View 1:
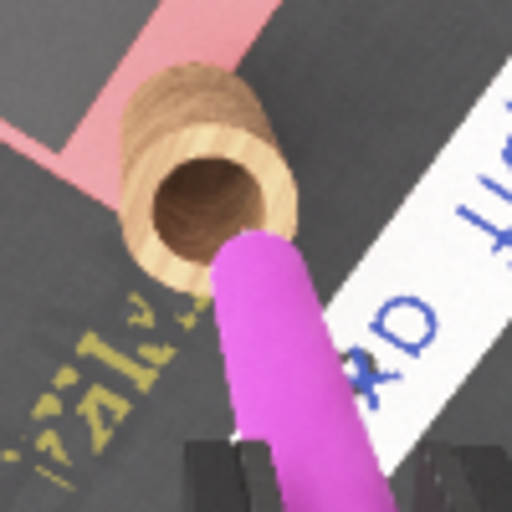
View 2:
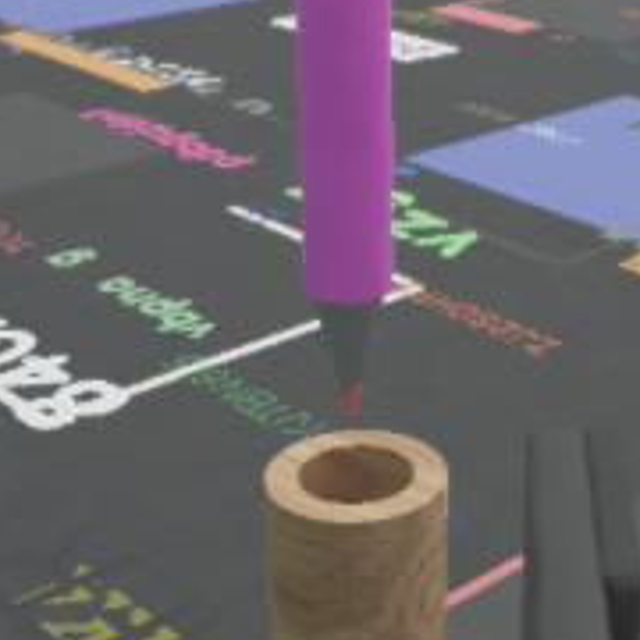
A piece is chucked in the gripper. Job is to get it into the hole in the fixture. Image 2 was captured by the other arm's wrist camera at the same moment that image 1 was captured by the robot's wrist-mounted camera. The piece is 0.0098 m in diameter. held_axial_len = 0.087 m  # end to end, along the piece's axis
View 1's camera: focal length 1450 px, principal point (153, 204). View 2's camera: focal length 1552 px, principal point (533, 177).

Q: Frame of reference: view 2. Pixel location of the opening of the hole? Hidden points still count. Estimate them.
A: (356, 473)
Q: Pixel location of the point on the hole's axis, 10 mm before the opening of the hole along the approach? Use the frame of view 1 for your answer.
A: (214, 236)
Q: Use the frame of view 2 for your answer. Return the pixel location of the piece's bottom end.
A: (351, 412)
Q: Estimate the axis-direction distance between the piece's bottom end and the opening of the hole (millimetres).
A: 10 mm
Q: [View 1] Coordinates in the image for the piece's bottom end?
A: (245, 230)
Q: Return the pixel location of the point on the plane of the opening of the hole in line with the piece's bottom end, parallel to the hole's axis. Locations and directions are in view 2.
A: (352, 489)
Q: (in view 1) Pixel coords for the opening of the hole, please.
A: (209, 210)
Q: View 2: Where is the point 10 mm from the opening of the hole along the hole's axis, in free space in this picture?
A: (354, 396)
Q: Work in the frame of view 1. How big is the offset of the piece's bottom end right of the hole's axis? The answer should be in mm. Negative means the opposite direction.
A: 4
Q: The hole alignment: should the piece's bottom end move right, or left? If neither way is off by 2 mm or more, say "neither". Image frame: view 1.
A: left
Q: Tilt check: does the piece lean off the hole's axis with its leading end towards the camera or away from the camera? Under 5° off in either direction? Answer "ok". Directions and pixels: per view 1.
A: ok
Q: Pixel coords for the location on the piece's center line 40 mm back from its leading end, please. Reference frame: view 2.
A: (344, 68)
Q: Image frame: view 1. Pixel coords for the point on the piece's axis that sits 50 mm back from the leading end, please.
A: (298, 421)
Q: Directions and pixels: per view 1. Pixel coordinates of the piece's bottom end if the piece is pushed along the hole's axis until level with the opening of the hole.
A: (238, 205)
